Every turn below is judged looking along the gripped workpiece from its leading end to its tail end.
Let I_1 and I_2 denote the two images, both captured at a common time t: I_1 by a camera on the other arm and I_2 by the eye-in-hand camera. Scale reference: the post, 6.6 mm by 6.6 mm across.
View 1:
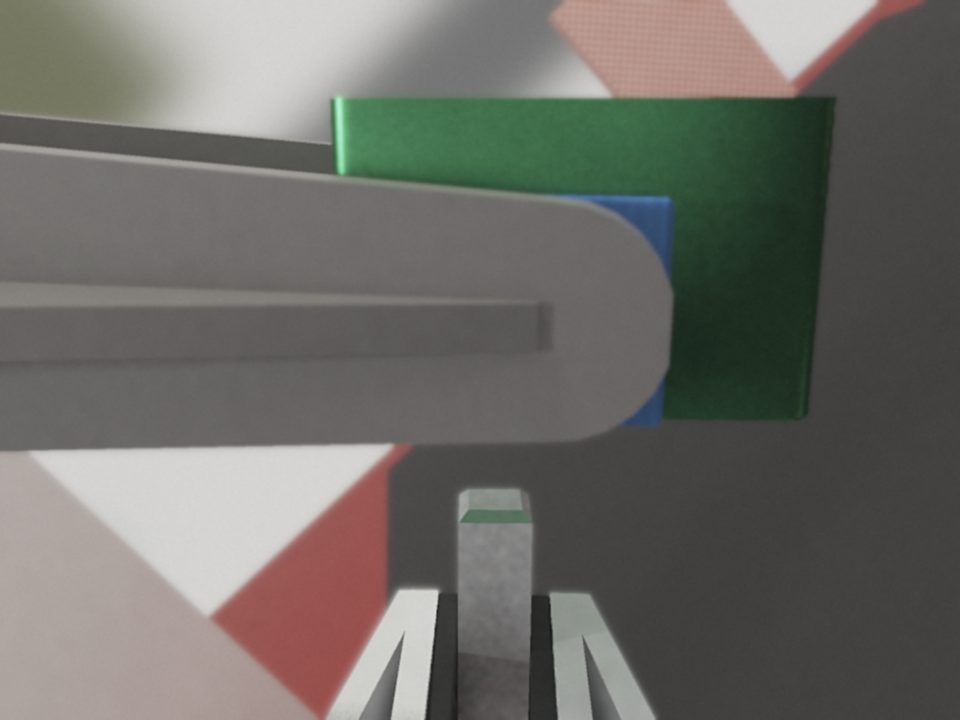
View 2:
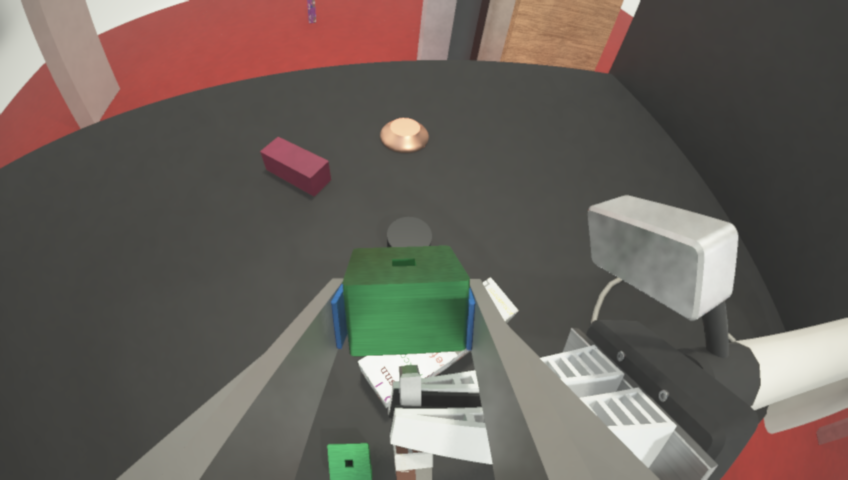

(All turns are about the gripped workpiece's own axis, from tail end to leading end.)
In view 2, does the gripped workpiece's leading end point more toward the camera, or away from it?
Away
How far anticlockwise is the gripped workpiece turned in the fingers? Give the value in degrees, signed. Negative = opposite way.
-6
